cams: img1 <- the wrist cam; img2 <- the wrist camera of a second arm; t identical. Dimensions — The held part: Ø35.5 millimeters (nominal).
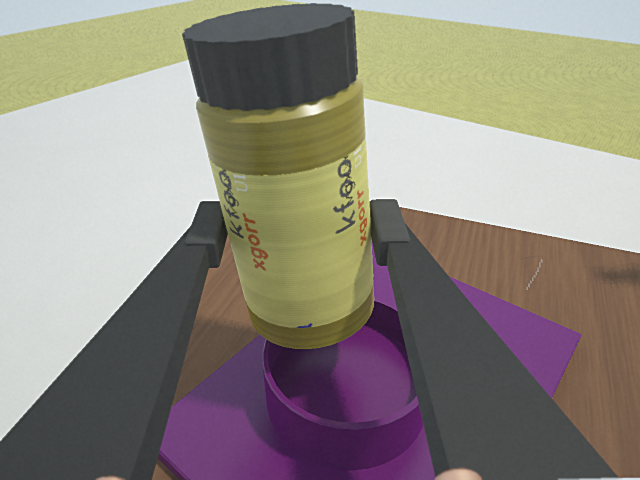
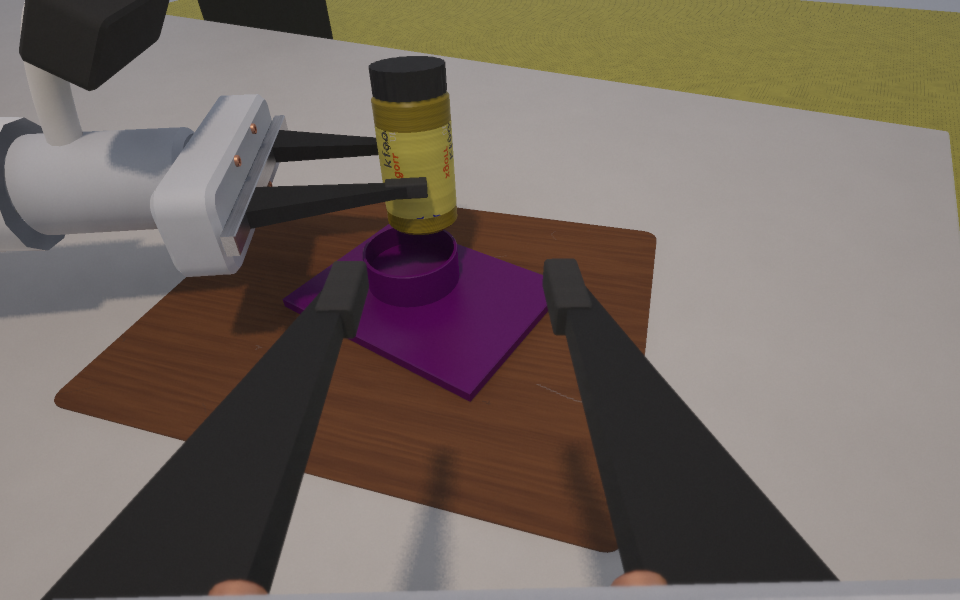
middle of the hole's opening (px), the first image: (348, 350)
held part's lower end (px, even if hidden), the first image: (312, 306)
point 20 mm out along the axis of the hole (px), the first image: (350, 298)
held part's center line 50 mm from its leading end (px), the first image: (287, 143)
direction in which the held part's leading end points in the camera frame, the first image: [0.10, 0.82, 0.56]
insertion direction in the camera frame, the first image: [0.00, 0.82, 0.57]
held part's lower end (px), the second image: (423, 220)
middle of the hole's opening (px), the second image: (409, 248)
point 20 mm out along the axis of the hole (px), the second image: (404, 215)
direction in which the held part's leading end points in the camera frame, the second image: [0.04, 0.82, 0.57]
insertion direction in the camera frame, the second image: [0.04, 0.76, 0.65]
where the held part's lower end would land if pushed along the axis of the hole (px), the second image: (425, 236)
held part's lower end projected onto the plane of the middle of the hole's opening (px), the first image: (312, 330)
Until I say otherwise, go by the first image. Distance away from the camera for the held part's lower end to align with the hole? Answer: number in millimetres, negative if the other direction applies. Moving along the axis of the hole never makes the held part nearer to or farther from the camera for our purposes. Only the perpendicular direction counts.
-7.6
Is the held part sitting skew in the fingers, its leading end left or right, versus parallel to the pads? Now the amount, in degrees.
right, 6.1°
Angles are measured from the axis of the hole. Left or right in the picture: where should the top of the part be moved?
Right
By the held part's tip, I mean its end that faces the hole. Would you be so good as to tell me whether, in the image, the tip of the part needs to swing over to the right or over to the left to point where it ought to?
It needs to swing 5.9° over to the left.
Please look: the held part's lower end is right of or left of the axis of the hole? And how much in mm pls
left, 10.4 mm
